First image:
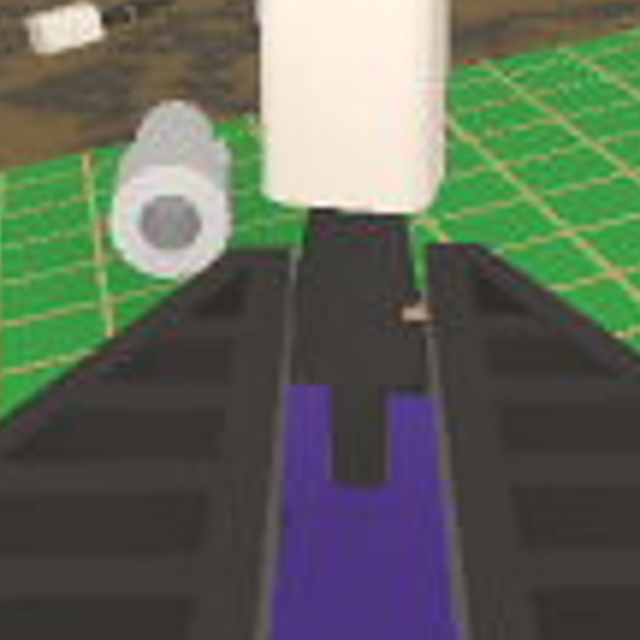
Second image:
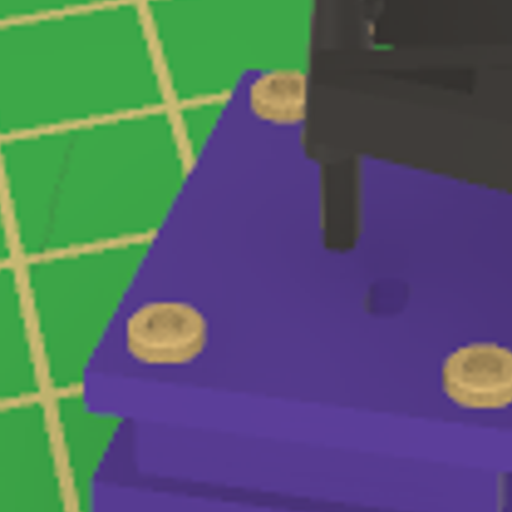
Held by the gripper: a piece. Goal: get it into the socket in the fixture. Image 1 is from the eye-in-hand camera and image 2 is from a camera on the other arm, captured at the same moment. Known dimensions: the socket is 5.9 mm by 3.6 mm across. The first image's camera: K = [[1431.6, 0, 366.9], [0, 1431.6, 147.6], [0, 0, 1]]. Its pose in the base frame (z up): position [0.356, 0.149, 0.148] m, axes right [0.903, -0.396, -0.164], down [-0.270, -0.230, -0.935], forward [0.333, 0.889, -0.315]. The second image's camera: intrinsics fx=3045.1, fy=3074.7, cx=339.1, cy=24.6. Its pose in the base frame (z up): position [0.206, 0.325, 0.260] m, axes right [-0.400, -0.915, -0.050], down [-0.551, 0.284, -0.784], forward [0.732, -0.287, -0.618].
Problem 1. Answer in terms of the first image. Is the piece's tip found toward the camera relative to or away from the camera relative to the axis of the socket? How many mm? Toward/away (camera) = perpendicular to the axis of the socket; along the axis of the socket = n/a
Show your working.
The first image: tip at [357, 478], socket at [264, 514]
The second image: tip at [342, 236], socket at [387, 297]
Let g be the gap along the axis, d the offset away from the first image's camera, and s the offset to the right in the first image
s ≈ 8.1 mm
In the first image it looks 2.6 mm out along the axis: 0.82 g + 0.57 d - 0.02 s = 2.6
In the second image it looks -3.9 mm across the axis (right is positive): -1.0 d - 0.05 s = -3.9
Solving: g = 0.9 mm, d = 3.5 mm
Answer: 3.5 mm away

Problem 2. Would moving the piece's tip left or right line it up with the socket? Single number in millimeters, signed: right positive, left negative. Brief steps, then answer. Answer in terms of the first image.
Tip at [357, 478], socket at [264, 514]
Gap along the axis ≈ 1.0 mm
Pushed straight in, it lands at [357, 487]
Its miss has a component of 93.3 px right
Scale that way ≈ 11.59 px/mm
Offset = 93.3 / 11.59 = 8.1 mm
Answer: -8.1

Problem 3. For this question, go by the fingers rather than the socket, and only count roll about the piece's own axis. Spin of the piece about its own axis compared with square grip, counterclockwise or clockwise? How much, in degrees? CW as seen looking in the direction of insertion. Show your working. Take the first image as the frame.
Across its tip, its midline runs from [328, 474] to [386, 482]
Square in the fingers, that would run from [327, 478] to [386, 477]
So it's rolled about 14° clockwise
Answer: 14° clockwise
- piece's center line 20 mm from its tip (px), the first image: [356, 271]
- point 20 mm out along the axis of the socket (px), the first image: [256, 303]
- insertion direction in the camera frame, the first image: [0.01, 0.94, 0.35]
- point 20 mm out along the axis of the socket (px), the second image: [386, 92]
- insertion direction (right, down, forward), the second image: [0.01, 0.87, 0.49]
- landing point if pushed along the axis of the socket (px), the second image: [342, 245]
